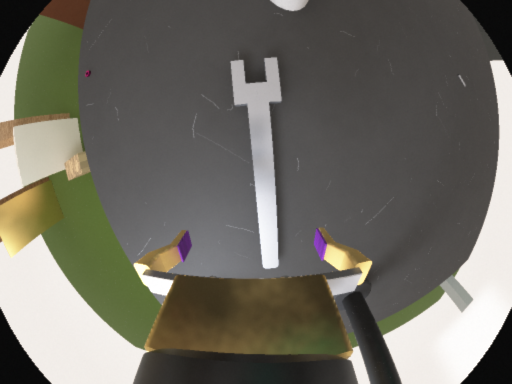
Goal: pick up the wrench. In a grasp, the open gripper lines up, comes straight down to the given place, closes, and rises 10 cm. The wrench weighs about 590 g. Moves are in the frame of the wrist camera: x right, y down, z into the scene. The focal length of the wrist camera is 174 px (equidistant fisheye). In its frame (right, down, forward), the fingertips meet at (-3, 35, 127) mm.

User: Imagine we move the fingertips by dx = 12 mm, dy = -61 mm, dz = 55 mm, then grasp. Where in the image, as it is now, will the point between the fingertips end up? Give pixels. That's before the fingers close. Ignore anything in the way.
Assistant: (264, 167)

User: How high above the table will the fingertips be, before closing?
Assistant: 8 mm

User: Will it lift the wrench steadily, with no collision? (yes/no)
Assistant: yes

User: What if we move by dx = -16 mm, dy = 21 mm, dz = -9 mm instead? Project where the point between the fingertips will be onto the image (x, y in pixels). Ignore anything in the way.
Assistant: (230, 269)

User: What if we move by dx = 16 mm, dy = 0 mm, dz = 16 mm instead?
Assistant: (271, 233)
